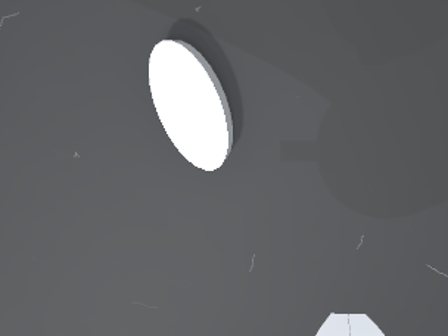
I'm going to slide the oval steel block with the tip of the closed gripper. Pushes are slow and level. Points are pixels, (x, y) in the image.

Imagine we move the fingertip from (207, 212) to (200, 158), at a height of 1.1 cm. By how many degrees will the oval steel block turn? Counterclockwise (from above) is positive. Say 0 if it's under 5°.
0
